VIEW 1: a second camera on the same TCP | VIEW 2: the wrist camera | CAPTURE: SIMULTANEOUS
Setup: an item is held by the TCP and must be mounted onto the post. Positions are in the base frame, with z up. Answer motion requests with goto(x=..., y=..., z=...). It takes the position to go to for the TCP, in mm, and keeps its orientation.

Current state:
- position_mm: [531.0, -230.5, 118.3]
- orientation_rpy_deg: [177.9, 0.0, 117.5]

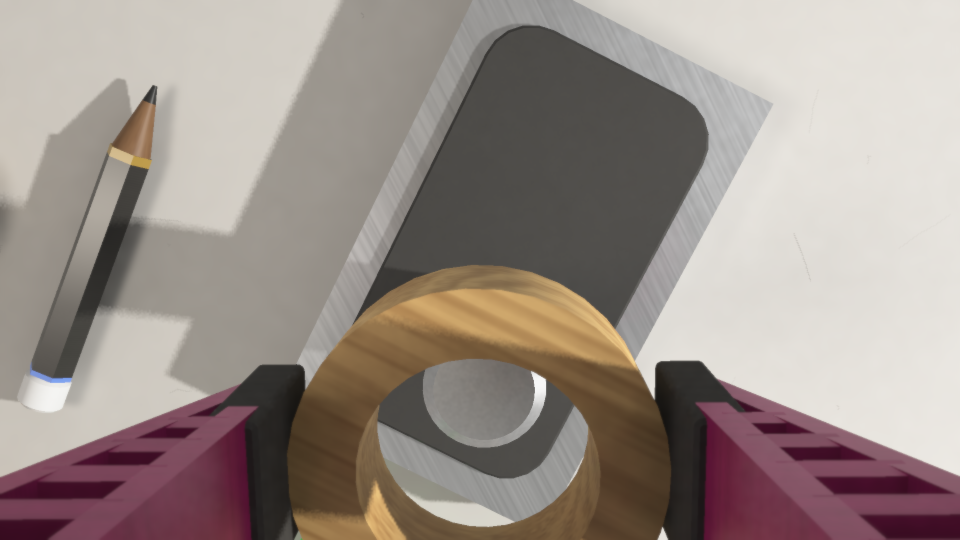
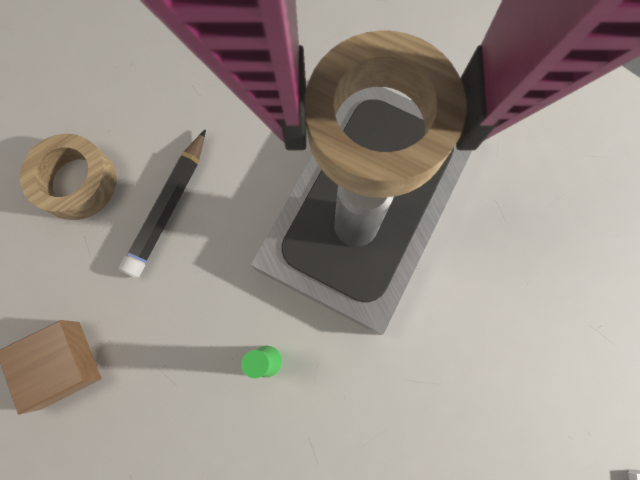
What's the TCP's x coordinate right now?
531.0 mm

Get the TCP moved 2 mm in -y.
goto(x=531.0, y=-232.5, z=118.3)
